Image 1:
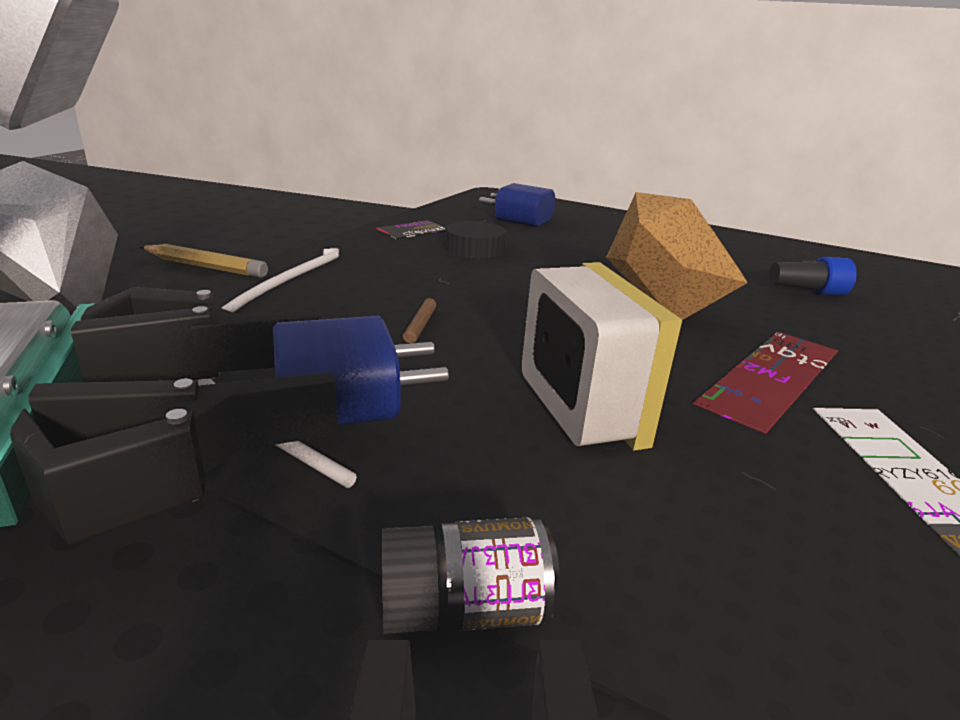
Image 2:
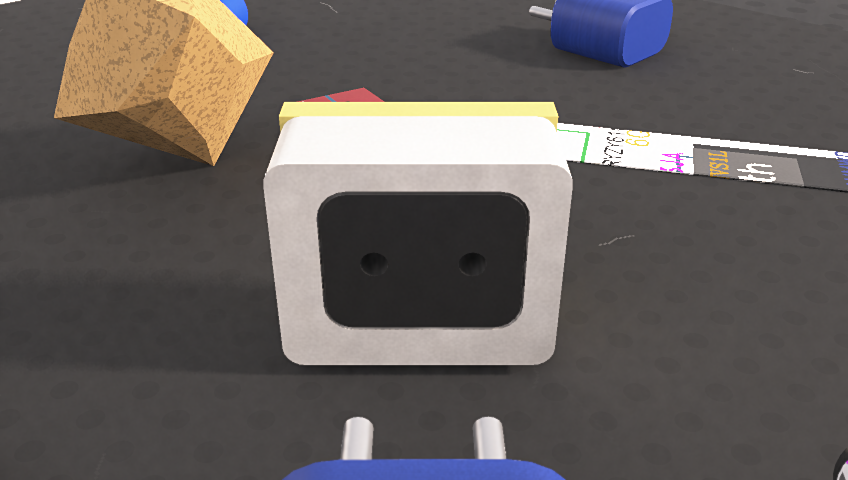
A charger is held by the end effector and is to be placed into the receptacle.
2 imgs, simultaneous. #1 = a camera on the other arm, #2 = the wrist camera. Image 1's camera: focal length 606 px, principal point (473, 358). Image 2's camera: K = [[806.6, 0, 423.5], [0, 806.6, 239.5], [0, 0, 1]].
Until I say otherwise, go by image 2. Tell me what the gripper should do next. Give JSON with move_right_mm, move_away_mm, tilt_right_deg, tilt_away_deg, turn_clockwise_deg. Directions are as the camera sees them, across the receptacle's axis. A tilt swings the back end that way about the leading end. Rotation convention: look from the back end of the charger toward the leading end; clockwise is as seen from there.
{"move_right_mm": 0.0, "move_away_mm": 0.0, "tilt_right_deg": 0, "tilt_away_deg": 0, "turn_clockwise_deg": 0}
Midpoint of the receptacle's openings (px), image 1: (556, 349)
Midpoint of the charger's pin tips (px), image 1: (440, 360)
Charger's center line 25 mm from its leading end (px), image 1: (366, 367)
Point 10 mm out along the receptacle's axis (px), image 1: (530, 352)
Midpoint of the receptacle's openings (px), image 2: (423, 264)
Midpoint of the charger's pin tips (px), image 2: (423, 425)
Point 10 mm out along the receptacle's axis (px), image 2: (423, 294)
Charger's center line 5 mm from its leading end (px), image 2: (423, 450)
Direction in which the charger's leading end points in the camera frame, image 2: [0.00, -0.53, 0.85]
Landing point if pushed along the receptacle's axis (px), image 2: (423, 264)
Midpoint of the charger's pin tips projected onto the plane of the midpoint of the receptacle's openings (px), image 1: (556, 349)
